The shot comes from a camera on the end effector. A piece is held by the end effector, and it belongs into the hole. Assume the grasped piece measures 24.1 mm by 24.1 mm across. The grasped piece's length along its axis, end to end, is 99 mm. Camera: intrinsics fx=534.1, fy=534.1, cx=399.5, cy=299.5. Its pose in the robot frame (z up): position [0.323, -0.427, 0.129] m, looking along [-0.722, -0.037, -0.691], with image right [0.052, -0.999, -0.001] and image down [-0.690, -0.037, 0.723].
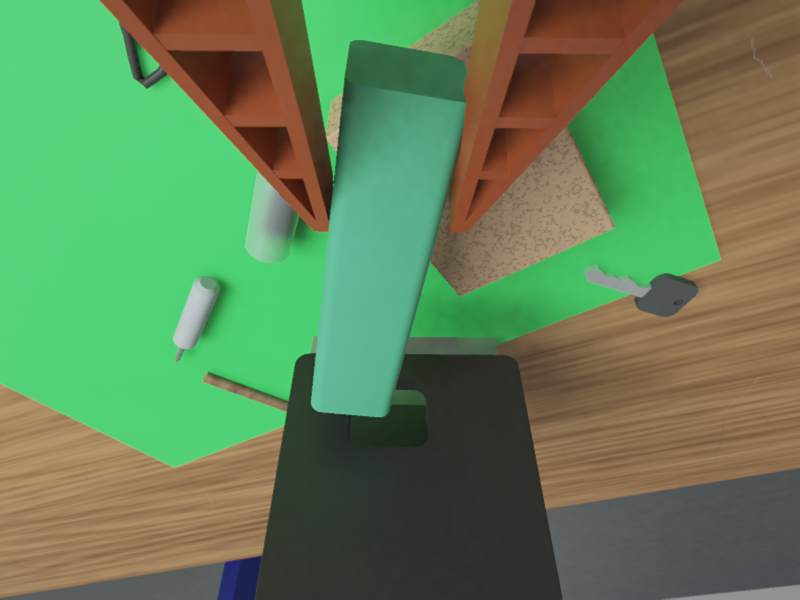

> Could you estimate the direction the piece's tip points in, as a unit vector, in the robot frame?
[-0.99, 0.12, 0.06]
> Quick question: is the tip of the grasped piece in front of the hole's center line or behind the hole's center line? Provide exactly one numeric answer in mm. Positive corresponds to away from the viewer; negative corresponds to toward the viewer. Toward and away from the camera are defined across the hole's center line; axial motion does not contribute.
2.8
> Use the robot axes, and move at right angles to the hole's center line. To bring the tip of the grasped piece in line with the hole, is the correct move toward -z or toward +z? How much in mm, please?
1.9 mm +z
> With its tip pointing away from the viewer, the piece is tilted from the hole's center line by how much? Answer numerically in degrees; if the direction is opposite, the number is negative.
-3
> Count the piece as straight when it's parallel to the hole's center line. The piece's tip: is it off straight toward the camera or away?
Toward, by 3°.
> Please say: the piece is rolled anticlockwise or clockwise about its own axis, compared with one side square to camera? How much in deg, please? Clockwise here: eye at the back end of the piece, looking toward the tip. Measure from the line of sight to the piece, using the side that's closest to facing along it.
5 degrees anticlockwise
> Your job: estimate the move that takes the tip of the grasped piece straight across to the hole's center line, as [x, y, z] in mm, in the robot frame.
[0.4, -11.5, 1.9]
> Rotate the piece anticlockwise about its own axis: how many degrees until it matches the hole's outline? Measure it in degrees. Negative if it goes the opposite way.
-1
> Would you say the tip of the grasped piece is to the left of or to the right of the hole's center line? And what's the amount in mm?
11.3 mm left
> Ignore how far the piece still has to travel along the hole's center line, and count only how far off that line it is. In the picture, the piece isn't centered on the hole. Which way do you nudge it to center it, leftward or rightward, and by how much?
Rightward, 11.3 mm
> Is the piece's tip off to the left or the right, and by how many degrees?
The left, 9°
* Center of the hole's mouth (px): (388, 411)
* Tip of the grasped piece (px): (352, 382)
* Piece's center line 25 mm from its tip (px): (361, 328)
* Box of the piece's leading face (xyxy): [309, 350, 389, 418]
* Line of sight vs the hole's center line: 32 degrees
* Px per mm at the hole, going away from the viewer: 2.6
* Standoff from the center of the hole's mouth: 13.8 mm
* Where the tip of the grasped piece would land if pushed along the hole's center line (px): (354, 406)
